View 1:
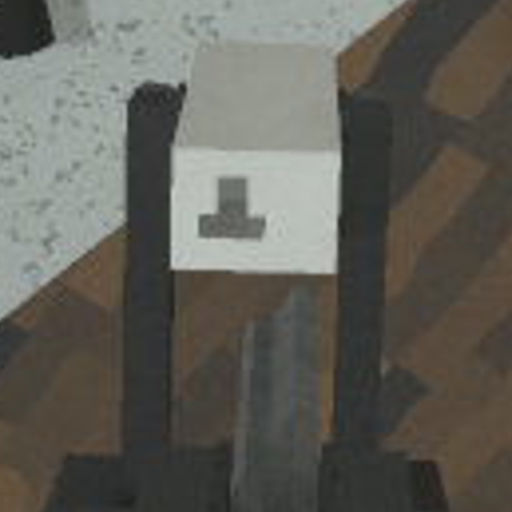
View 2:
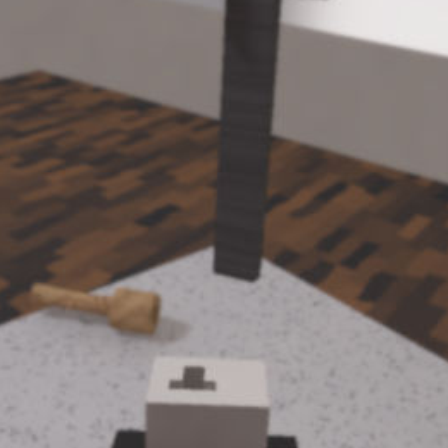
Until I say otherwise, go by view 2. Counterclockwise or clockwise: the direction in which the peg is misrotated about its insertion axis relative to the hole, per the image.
clockwise
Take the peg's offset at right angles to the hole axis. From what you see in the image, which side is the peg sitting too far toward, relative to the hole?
The right
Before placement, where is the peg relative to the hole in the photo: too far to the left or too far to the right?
It's too far to the right.
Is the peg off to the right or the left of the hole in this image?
The right
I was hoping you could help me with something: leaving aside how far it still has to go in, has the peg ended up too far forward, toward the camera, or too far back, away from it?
forward
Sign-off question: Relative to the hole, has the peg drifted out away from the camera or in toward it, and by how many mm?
In toward the camera, 4.5 mm
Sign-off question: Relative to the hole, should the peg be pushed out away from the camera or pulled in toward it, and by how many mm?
Out away from the camera, 4.5 mm
